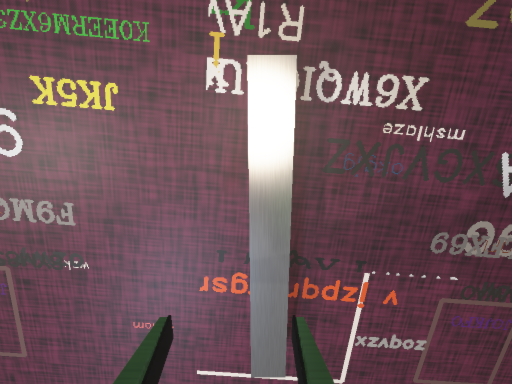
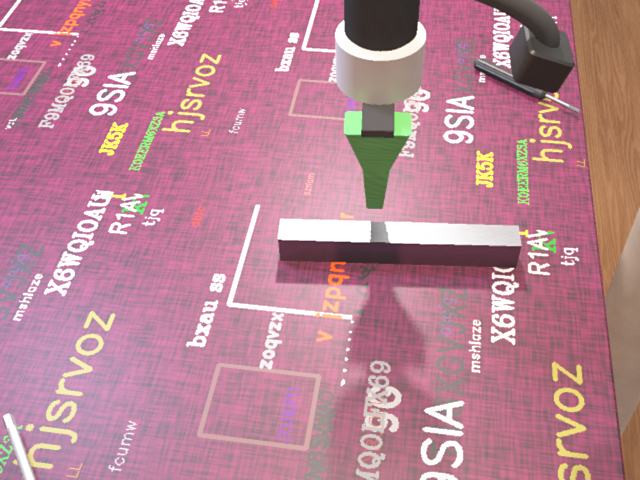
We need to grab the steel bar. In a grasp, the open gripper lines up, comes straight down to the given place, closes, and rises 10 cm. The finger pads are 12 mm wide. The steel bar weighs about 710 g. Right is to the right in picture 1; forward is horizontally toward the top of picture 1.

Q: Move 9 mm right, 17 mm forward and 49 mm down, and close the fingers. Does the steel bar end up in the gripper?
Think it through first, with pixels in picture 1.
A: Open fingertips: [208, 236] and [298, 236]
Their height above the table: 11 mm
Way in: clear.
The fingers overlap it by 13 mm from their tips.
Width at the pads: 21 mm
Once gripped, the pads press on it head-on.
Weight: about 710 g
Center of mass: [268, 234], 2 mm horizontally from the middle of where it's gripped
The pads can hold that.
Answer: Yes
